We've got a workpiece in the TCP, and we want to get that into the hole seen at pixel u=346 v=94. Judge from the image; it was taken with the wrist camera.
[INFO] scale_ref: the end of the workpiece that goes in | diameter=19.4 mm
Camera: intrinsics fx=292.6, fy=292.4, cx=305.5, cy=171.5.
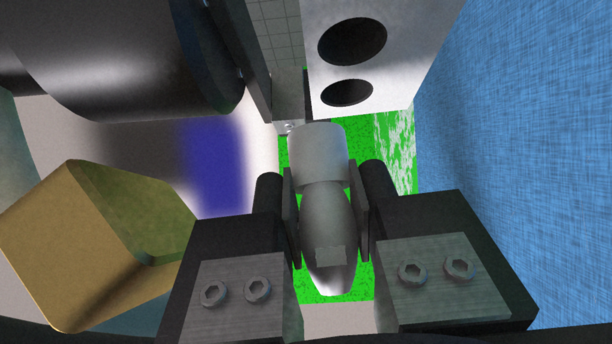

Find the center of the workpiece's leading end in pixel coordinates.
[315, 133]

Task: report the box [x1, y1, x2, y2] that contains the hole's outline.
[322, 80, 371, 106]

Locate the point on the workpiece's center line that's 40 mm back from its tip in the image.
[331, 258]

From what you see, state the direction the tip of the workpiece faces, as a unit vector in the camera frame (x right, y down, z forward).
[-0.11, -0.96, 0.27]

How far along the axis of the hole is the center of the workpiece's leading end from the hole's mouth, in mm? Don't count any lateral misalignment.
24 mm

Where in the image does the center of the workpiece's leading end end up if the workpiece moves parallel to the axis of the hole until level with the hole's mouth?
[308, 70]

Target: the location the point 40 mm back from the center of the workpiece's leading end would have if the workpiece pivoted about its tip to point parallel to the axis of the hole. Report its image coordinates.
[328, 258]

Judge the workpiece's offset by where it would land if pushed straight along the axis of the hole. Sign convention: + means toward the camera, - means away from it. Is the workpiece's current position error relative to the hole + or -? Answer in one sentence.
The error is +.

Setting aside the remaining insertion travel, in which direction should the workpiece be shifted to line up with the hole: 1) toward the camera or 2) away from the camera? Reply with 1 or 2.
2

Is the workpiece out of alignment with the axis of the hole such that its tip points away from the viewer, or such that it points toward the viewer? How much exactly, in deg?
Toward, 1°

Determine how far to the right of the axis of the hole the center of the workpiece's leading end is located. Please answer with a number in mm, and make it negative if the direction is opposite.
-13

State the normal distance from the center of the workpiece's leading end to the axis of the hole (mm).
24 mm
